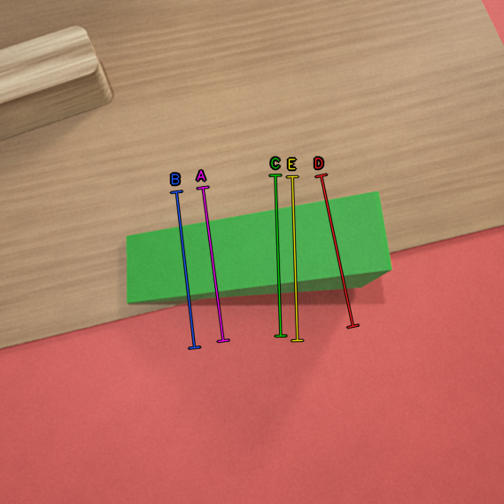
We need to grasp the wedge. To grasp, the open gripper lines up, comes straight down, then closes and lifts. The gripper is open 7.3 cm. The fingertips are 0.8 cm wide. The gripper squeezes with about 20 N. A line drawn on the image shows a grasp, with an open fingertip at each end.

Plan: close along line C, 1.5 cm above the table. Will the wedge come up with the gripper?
Yes
